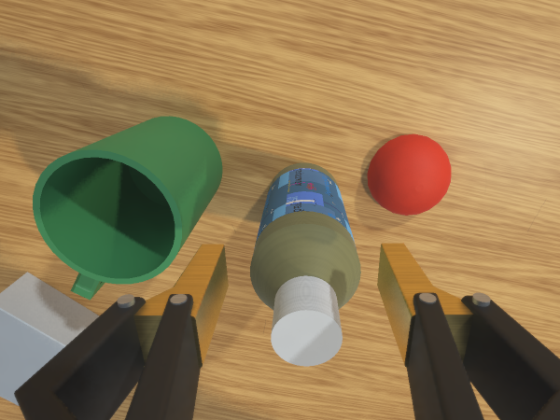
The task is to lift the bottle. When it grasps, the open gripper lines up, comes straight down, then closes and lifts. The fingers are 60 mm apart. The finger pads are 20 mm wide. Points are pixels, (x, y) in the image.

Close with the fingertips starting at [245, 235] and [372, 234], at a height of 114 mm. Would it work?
No
